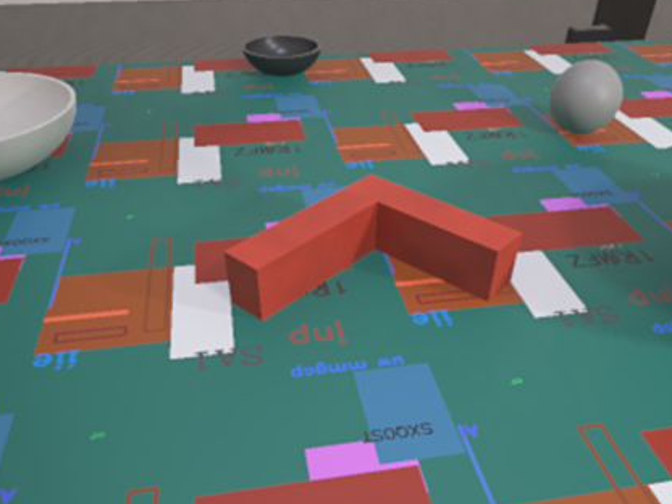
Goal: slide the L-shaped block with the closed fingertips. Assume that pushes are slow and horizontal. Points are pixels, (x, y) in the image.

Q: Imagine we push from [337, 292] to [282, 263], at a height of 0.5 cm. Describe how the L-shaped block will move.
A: It slides, and turns clockwise by about 20° (seen from above).

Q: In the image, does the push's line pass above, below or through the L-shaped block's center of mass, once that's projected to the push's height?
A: Below it

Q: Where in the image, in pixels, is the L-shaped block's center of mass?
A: [370, 241]

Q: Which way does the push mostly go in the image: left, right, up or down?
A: left
